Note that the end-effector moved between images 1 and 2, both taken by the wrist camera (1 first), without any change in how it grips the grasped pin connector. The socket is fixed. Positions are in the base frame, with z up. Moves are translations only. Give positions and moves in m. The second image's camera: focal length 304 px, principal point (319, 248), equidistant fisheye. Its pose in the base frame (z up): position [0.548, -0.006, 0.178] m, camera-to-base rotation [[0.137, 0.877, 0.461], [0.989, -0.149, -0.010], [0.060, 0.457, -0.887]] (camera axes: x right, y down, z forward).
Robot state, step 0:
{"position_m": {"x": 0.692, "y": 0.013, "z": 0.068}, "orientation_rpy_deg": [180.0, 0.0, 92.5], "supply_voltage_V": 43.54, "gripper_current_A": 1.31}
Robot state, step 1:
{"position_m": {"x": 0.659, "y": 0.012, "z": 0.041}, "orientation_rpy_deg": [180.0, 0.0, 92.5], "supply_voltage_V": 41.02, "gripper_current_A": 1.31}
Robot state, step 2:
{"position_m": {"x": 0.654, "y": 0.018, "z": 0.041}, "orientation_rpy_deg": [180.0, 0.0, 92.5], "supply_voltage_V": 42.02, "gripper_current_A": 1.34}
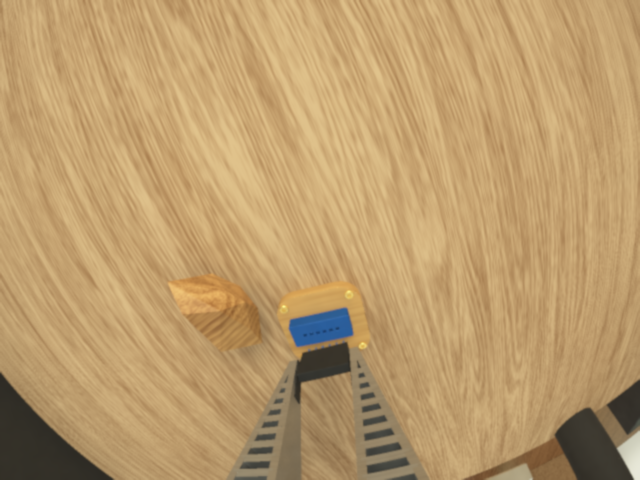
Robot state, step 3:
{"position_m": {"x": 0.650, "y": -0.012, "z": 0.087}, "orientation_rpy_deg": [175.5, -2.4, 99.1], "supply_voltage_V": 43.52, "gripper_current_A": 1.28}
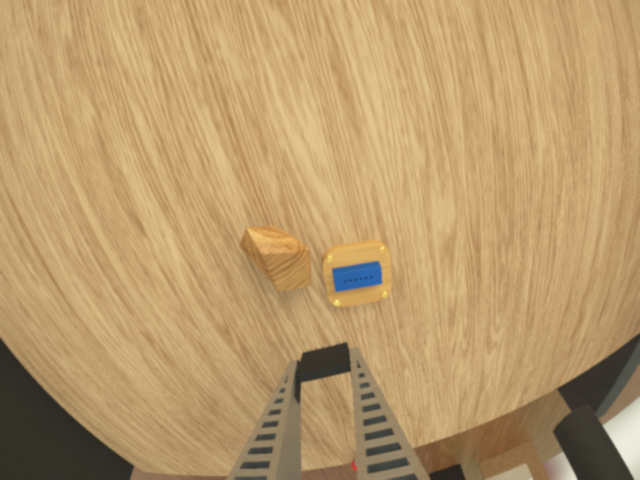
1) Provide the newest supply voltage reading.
43.52 V

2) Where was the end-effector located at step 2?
{"x": 0.654, "y": 0.018, "z": 0.041}

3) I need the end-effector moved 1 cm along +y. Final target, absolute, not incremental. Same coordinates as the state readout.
{"x": 0.650, "y": -0.002, "z": 0.087}
